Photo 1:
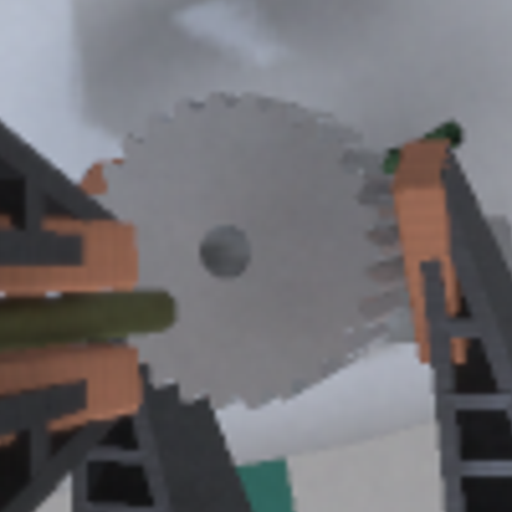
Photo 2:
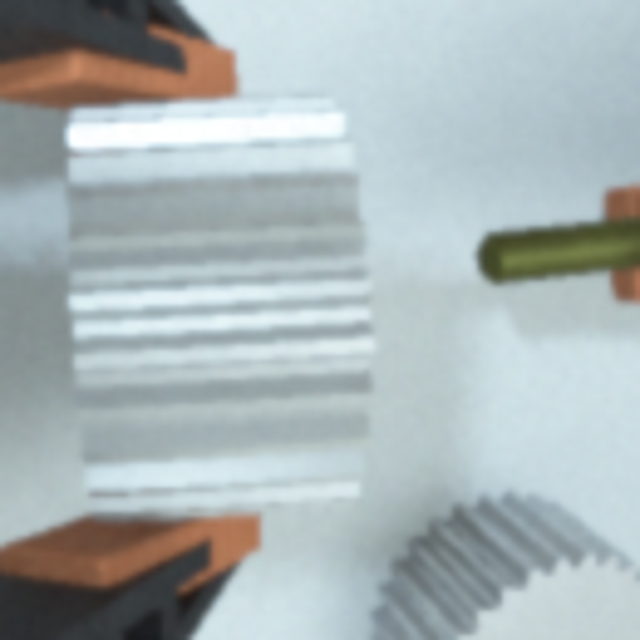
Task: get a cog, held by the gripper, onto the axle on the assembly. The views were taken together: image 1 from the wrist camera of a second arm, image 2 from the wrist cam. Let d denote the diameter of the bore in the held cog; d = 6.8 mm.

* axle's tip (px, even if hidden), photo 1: (161, 310)
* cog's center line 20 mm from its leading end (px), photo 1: (274, 244)

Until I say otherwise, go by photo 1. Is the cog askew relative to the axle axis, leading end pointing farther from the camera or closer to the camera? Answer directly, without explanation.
closer

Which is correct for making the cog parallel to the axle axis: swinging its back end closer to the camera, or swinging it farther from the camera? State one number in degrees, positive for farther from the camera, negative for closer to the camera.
-3
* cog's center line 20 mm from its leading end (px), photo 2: (124, 311)

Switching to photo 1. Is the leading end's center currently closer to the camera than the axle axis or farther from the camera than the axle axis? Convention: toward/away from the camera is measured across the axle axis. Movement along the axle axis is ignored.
closer
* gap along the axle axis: 13.1 mm
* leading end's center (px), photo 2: (332, 300)
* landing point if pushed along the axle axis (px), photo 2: (461, 286)

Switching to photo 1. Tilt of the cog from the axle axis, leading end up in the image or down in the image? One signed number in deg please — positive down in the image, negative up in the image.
3

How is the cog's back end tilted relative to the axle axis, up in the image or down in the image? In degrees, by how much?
up, 3°
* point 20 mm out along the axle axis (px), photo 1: (228, 304)
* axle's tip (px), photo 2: (481, 259)
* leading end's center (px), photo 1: (225, 252)
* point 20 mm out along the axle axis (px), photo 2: (271, 281)
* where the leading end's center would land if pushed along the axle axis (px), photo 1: (180, 251)

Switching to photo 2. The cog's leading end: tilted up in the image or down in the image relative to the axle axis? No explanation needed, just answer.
down

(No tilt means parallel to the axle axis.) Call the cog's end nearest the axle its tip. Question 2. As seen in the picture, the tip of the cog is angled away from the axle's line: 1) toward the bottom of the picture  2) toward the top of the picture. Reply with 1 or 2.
1
